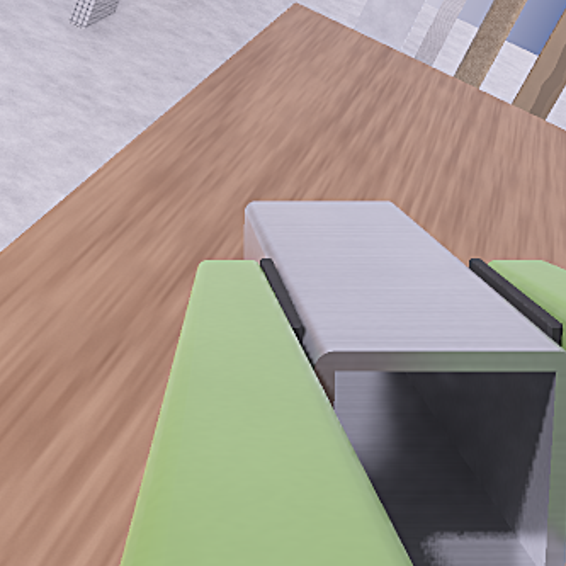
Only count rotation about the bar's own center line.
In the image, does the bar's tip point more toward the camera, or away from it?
Away

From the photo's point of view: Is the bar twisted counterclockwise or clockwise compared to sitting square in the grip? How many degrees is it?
0 degrees
